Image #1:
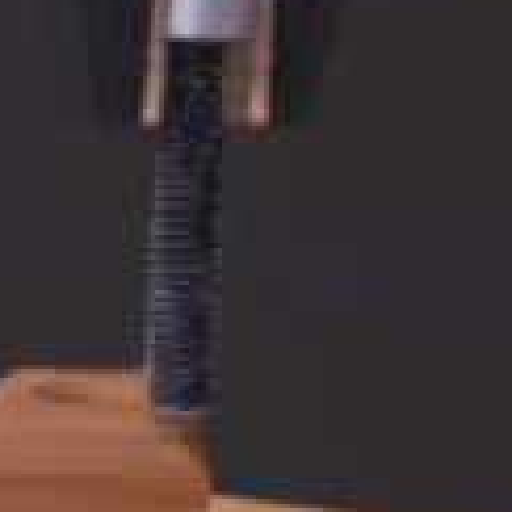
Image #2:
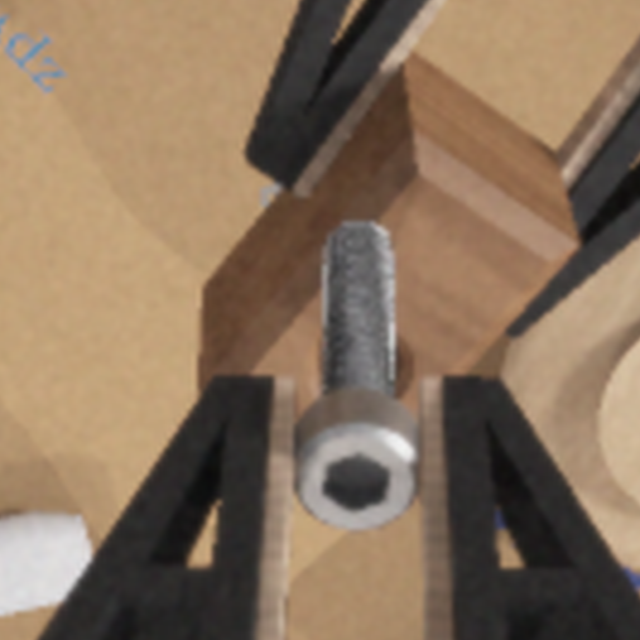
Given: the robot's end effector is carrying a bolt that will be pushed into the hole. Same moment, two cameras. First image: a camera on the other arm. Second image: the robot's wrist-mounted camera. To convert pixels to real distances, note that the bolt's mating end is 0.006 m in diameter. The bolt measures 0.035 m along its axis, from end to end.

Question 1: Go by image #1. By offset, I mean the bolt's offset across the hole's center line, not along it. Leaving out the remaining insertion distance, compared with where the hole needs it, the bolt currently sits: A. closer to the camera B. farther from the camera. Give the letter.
A

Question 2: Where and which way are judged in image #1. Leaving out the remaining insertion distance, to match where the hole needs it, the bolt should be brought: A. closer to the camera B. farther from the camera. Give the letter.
B

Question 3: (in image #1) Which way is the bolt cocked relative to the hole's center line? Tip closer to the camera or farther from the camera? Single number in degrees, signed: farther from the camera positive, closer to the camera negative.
-2

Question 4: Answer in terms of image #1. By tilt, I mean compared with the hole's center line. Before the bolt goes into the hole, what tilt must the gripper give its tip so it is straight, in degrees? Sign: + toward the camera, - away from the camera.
-2°

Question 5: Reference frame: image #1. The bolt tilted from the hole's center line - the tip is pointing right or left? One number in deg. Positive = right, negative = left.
-1

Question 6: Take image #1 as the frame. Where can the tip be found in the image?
[177, 409]

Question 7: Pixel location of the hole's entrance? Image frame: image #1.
[87, 392]

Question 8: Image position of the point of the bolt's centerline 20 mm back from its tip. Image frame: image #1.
[191, 163]

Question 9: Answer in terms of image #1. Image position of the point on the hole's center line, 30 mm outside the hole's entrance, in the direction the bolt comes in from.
[93, 38]

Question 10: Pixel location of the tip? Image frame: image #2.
[358, 249]

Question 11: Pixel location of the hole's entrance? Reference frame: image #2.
[359, 369]

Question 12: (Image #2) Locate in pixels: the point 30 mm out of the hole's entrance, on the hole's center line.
[374, 567]

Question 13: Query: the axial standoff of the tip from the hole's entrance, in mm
0.7

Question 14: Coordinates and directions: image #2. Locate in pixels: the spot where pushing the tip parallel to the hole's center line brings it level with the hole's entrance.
[358, 245]

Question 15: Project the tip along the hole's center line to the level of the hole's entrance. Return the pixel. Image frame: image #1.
[177, 418]

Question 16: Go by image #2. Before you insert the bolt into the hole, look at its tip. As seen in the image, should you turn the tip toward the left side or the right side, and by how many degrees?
The left side, 2 degrees

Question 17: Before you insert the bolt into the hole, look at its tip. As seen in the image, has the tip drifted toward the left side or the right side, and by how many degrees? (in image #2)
The right side, 2 degrees
